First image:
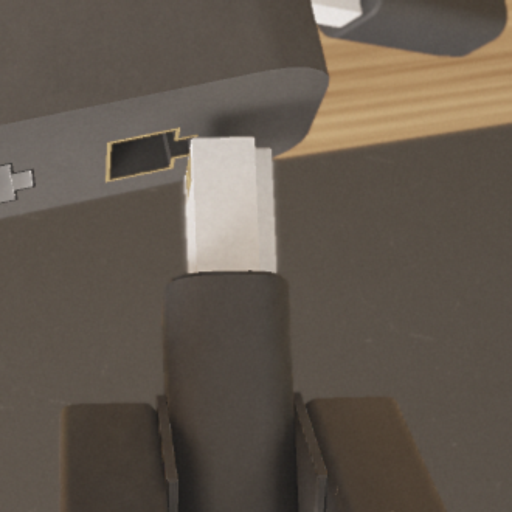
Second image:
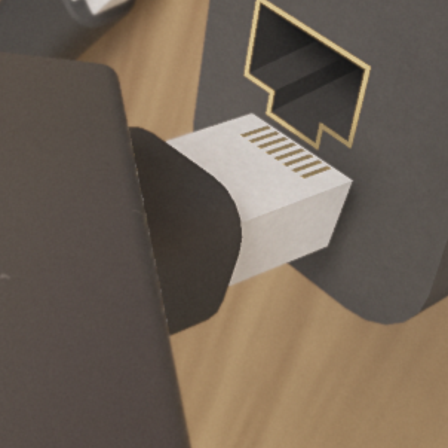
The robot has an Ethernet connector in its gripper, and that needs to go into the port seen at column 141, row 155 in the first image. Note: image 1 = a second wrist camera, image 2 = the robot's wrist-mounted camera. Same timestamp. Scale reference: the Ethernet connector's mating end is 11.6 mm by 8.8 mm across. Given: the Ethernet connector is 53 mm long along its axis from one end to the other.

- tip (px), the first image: (218, 156)
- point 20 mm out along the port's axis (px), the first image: (180, 328)
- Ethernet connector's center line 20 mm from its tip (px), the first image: (225, 335)
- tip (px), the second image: (291, 178)
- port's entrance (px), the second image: (304, 71)
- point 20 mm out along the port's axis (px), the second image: (120, 160)
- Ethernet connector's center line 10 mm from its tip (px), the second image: (211, 207)
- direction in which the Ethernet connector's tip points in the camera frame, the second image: [0.79, -0.33, 0.51]
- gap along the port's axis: 3 mm
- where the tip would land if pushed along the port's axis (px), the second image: (315, 165)
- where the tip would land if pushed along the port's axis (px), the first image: (212, 130)
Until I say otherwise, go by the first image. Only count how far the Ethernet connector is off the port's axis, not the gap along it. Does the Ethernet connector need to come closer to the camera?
No.
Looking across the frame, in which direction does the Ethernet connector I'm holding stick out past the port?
To the right.
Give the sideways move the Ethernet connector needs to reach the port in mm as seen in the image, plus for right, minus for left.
-8 mm
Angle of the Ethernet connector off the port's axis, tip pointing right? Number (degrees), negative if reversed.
10
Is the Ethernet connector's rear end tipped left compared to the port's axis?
yes
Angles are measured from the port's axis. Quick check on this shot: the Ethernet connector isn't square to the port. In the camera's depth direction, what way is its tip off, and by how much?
Away from the camera, 3°
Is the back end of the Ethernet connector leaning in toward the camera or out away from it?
toward
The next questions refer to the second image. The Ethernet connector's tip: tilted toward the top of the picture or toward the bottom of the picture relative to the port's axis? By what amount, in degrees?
6 deg down
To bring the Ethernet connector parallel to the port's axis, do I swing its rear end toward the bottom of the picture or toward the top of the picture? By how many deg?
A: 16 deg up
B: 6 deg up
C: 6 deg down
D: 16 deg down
C
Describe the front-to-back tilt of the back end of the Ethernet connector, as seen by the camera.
Leaning toward the camera
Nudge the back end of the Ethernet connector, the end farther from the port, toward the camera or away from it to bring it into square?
Away from it
